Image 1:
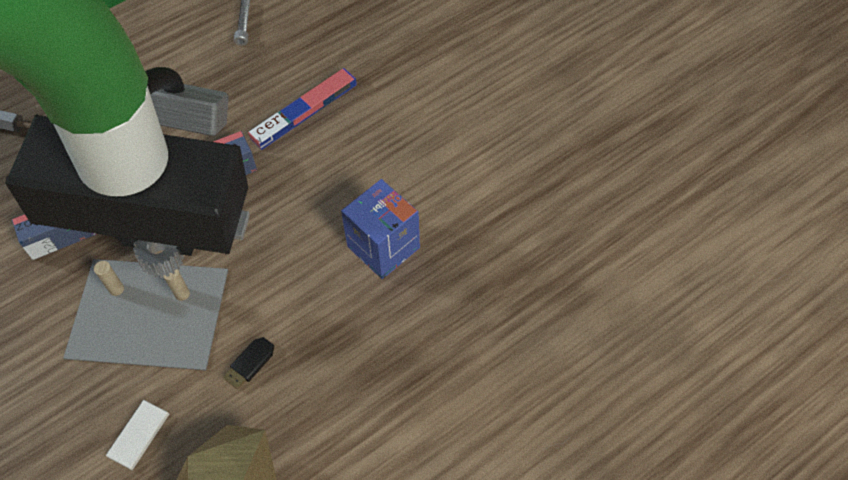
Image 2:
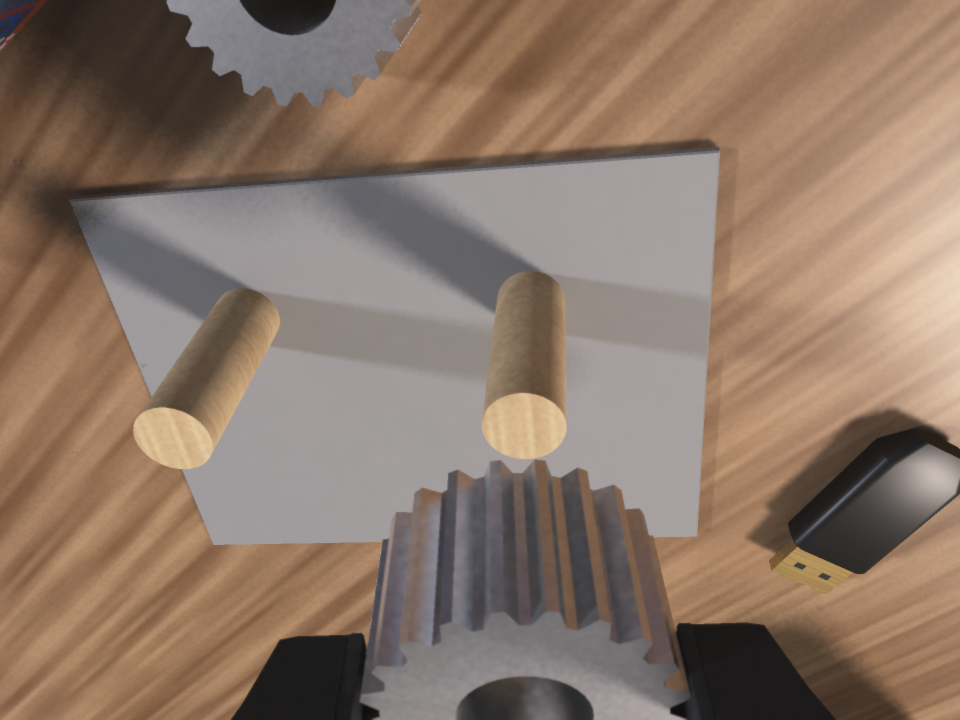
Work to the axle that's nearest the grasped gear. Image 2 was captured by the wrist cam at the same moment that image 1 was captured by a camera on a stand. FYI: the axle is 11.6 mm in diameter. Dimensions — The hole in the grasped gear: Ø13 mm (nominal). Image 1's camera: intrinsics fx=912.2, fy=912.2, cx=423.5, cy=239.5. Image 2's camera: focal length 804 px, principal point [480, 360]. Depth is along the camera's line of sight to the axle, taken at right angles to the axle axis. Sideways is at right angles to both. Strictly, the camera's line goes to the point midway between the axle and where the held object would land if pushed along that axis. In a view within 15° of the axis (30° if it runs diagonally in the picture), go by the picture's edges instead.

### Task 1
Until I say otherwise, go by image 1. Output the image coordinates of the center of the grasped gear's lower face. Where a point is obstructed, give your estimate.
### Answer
[161, 258]

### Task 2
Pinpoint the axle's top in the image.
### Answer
[170, 272]

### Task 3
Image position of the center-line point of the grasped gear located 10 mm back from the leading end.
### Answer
[159, 251]

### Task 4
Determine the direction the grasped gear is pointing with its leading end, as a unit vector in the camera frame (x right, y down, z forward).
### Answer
[-0.06, 0.49, 0.87]

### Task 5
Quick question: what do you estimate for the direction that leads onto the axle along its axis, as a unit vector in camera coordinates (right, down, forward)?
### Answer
[0.01, 0.50, 0.87]

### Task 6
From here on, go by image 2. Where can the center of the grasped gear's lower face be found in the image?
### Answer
[517, 562]

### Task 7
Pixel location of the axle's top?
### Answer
[524, 427]

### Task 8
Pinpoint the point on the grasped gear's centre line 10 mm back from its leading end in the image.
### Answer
[520, 637]

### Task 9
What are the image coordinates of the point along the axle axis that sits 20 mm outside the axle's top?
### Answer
[518, 535]

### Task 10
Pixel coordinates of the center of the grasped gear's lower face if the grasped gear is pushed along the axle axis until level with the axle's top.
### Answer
[524, 431]

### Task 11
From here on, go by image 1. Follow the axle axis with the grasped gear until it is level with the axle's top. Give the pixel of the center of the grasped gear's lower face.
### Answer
[170, 273]

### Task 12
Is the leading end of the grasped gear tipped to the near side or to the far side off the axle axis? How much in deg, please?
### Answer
2.7° to the far side

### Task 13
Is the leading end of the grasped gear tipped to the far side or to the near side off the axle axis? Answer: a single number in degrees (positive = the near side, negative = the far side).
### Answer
-2.7

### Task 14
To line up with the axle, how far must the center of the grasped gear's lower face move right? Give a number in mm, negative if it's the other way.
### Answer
1

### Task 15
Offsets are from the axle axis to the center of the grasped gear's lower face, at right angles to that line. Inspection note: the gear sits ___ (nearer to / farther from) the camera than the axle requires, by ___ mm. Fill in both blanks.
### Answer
Nearer to, 1 mm

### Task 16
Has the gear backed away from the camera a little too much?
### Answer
No

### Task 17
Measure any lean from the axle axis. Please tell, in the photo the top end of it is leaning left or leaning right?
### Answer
right

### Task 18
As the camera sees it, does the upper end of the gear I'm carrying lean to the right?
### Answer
Yes

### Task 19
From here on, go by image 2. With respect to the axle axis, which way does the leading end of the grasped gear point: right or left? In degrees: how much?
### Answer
4.2° left

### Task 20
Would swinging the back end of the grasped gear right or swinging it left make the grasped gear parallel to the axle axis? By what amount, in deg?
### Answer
4.2° left
